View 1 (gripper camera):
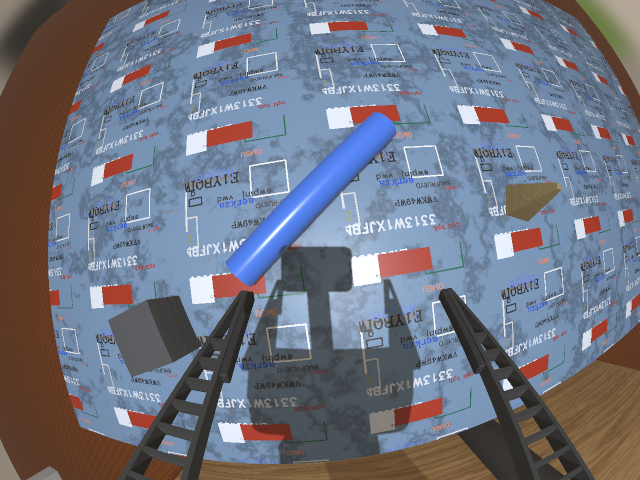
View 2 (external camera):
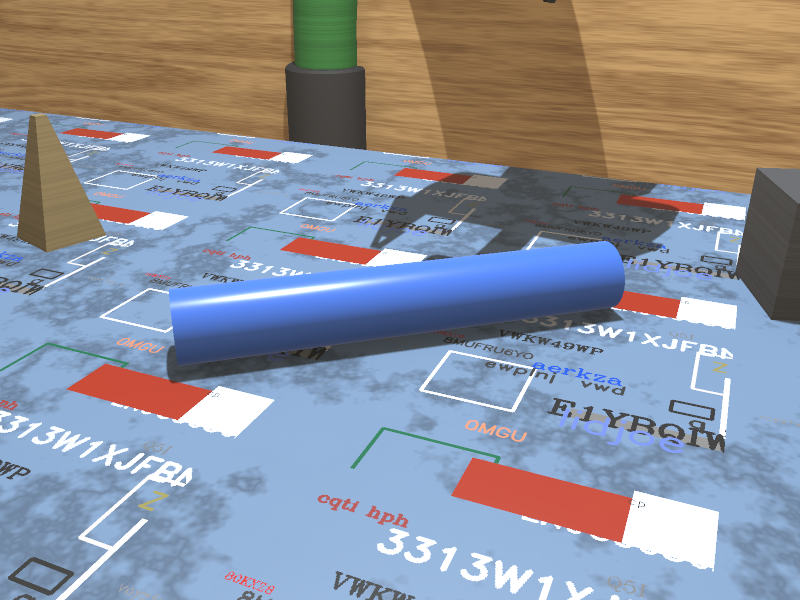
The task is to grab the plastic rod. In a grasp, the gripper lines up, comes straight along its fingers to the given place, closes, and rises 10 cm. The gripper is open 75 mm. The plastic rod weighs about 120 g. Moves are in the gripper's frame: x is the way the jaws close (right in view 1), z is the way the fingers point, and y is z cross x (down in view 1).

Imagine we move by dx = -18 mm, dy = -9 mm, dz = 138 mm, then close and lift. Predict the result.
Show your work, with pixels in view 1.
Open fingertips: [270, 179] and [359, 179]
Their height above the table: 20 mm
Way in: clear.
The fingers overlap it by 13 mm from their tips.
They meet a corner or a slope.
That's too steep for friction to hold.
Answer: It slips out of the fingers as they lift.
